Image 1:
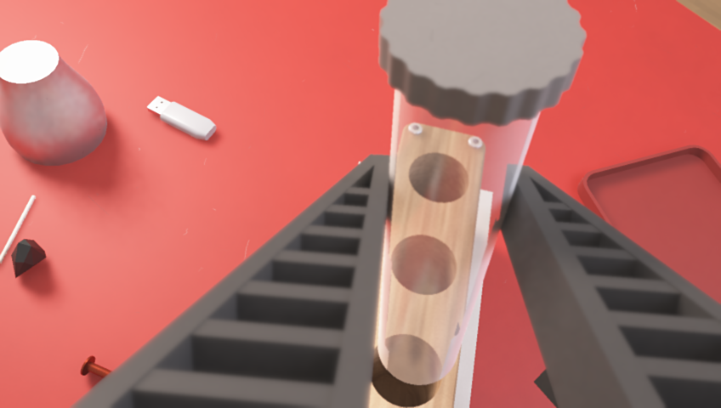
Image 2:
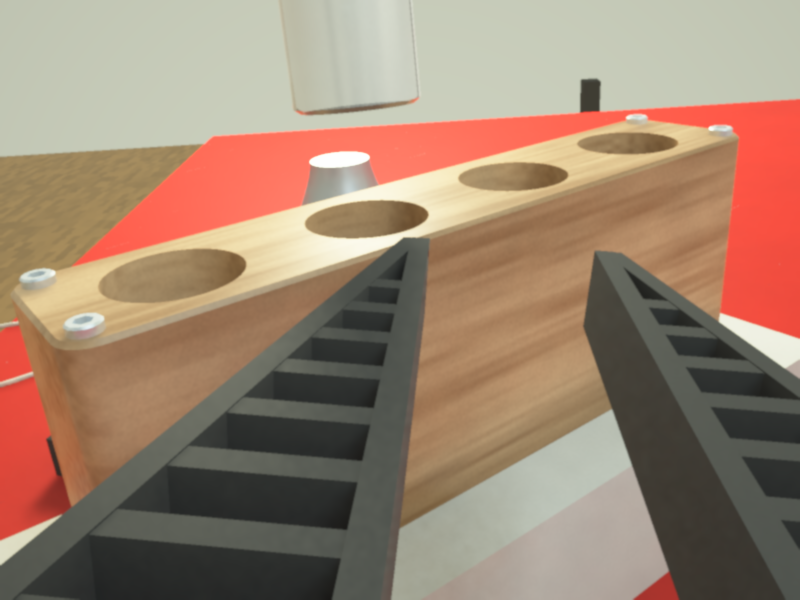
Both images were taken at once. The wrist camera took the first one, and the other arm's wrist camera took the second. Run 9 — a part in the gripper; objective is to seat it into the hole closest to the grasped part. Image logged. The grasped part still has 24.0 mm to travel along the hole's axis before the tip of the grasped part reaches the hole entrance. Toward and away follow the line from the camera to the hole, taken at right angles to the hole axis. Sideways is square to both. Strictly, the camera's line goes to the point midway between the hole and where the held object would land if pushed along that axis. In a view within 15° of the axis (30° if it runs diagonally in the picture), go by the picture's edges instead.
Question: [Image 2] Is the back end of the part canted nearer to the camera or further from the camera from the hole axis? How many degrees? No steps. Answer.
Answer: 6° further
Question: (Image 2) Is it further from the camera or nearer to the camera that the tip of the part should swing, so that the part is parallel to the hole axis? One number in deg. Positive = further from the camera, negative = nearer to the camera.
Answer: 6
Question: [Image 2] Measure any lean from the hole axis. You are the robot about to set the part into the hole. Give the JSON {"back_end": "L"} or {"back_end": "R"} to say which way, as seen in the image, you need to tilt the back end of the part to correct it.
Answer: {"back_end": "R"}
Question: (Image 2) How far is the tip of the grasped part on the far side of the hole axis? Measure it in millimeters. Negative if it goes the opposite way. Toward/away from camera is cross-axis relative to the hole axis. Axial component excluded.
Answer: 0.1
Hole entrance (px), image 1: (405, 369)
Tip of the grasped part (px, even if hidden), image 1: (417, 347)
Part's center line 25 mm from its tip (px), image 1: (423, 314)
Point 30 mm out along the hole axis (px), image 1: (420, 341)
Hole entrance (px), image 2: (366, 217)
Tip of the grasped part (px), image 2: (357, 107)
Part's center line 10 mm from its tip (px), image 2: (351, 58)
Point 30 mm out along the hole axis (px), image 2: (354, 78)
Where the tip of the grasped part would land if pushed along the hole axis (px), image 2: (366, 217)
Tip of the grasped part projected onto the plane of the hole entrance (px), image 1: (405, 369)
